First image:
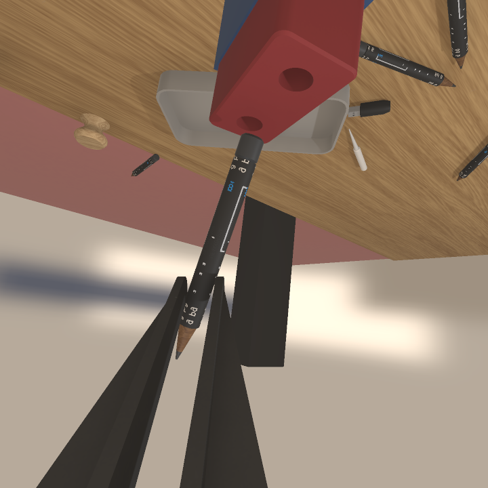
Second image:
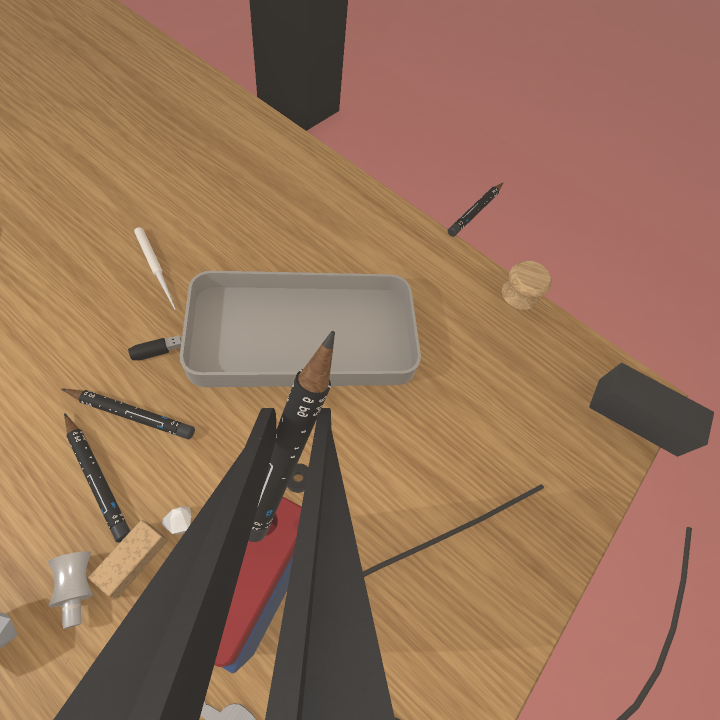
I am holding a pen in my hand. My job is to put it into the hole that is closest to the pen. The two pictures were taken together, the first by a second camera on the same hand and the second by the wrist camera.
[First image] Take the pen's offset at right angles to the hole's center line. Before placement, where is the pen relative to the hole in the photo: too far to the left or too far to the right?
It's too far to the right.
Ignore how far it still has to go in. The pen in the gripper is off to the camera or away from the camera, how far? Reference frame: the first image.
To the camera, 6.1 mm.
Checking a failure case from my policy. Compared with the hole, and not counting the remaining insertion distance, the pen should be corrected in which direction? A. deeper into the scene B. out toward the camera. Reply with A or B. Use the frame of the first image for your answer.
A
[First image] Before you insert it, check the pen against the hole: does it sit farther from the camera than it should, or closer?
Closer
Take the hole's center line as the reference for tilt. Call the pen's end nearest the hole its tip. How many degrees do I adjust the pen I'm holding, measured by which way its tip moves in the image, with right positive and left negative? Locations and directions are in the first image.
-10°
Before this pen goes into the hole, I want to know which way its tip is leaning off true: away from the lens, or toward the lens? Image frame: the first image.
Toward the lens
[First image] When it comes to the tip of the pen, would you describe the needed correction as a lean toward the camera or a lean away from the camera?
Away
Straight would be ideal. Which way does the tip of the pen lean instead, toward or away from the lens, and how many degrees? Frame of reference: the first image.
Toward the lens, 16°
